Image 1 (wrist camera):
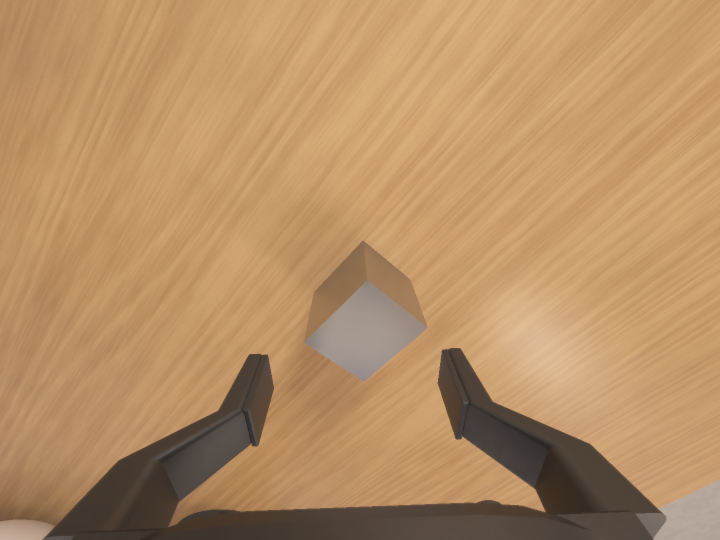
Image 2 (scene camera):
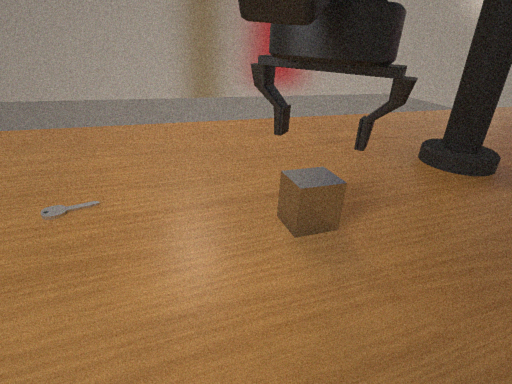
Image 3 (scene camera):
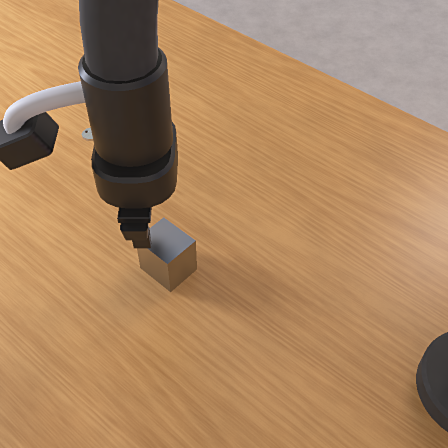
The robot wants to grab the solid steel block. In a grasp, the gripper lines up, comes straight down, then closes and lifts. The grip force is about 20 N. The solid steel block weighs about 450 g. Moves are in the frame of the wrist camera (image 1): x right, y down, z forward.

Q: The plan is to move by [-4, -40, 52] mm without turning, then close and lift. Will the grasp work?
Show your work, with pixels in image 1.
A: Open fingertips: [292, 250] and [402, 248]
Their height above the table: 12 mm
Way in: clear.
The fingers overlap it by 31 mm from their tips.
They only catch its edge, so the first finger pushes it aside.
Answer: No
